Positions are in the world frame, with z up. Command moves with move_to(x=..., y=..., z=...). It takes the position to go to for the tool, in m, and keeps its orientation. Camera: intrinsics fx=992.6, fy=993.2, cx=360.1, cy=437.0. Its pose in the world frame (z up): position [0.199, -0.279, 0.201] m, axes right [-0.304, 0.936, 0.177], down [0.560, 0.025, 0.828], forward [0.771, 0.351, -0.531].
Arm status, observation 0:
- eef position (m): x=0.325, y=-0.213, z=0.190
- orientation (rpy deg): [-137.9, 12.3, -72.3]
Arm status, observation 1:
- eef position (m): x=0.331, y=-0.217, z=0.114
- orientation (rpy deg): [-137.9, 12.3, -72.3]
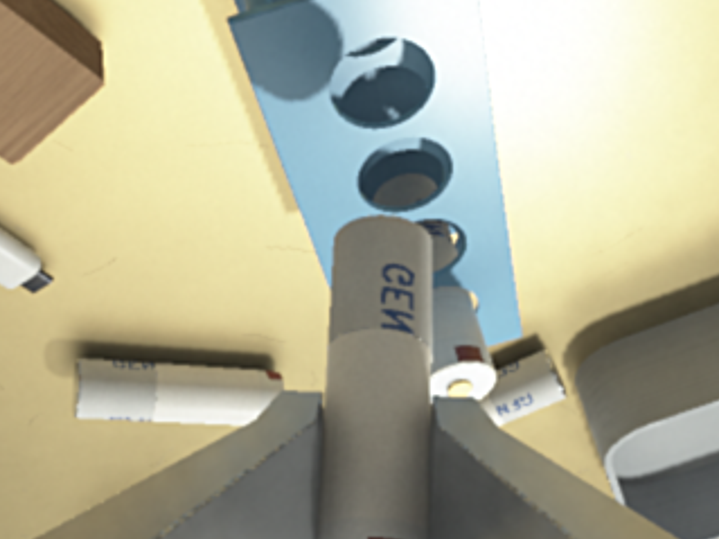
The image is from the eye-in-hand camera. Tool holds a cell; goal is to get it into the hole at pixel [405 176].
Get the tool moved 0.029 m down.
move_to(x=0.331, y=-0.217, z=0.085)
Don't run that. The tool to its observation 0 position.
move_to(x=0.325, y=-0.213, z=0.190)
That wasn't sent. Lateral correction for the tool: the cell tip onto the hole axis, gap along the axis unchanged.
move_to(x=0.340, y=-0.203, z=0.114)
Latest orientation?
[-137.9, 12.3, -72.3]
